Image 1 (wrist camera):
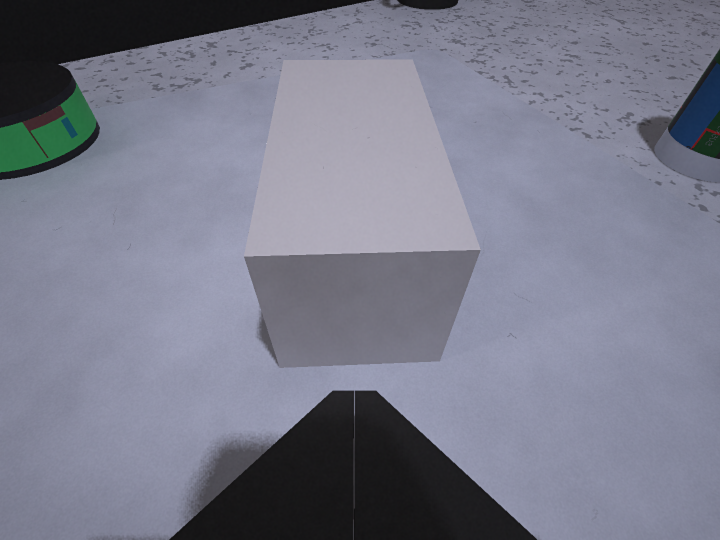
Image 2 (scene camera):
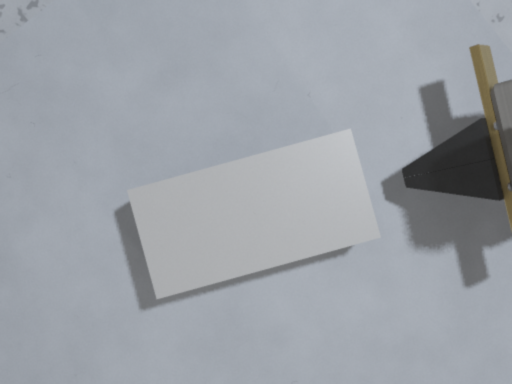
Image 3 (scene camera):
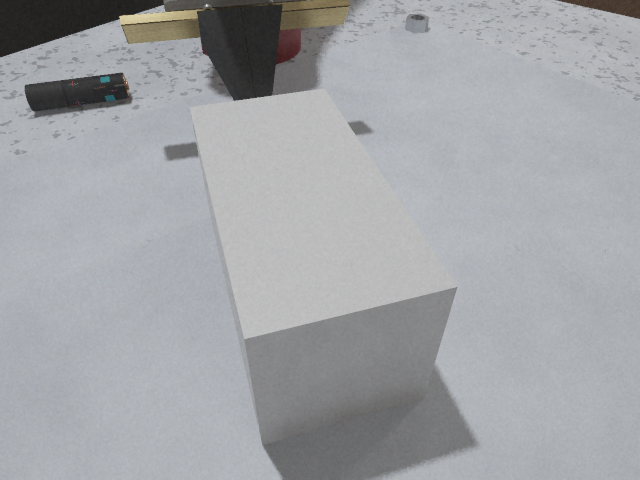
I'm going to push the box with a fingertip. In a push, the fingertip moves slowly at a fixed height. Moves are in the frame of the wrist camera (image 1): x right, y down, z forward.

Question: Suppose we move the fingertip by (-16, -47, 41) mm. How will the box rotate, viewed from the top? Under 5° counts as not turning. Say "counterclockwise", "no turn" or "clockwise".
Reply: clockwise

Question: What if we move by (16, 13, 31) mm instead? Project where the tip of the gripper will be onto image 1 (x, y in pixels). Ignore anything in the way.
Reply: (400, 405)

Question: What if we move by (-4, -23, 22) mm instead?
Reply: (344, 309)
